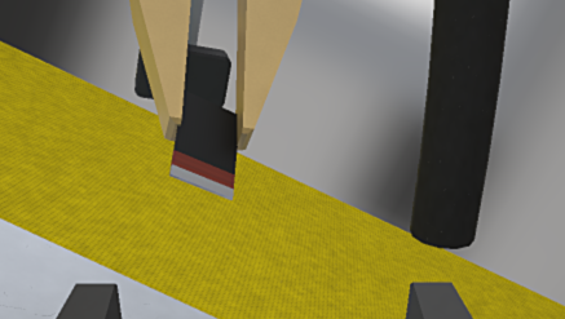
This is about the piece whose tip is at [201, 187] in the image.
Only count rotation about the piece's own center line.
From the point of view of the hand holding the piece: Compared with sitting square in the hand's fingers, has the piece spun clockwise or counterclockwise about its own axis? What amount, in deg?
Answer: counterclockwise, 18 degrees
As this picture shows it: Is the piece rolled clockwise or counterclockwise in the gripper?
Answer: clockwise
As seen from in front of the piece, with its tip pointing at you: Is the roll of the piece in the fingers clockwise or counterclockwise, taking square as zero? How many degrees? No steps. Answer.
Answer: clockwise, 18 degrees
